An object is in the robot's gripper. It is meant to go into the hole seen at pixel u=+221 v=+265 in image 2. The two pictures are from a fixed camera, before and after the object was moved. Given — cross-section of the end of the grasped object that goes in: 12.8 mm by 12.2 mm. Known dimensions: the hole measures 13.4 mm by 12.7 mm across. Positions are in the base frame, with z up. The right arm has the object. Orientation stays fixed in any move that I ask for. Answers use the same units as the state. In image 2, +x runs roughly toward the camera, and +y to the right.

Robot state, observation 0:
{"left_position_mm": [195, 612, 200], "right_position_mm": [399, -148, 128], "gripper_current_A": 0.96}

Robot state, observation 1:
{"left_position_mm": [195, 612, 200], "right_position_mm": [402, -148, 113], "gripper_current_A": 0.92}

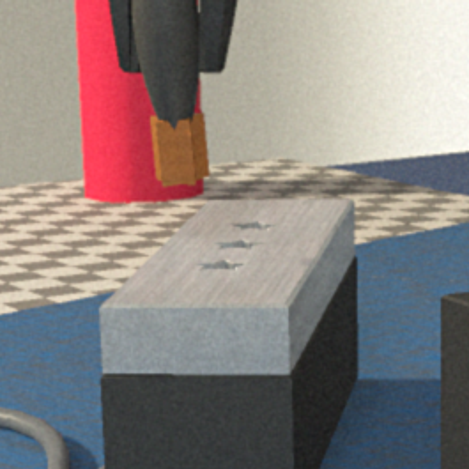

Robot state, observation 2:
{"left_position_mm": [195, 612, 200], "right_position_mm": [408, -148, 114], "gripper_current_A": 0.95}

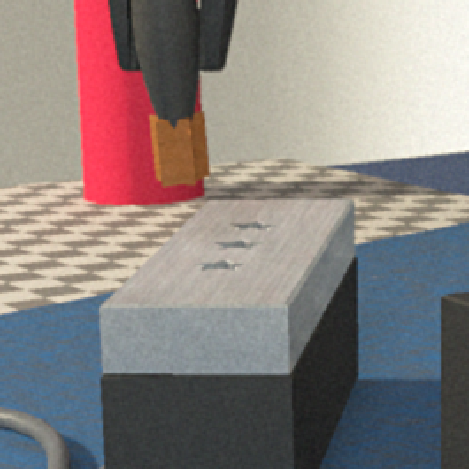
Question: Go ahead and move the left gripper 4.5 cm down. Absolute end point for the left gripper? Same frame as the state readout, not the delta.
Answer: [195, 612, 155]
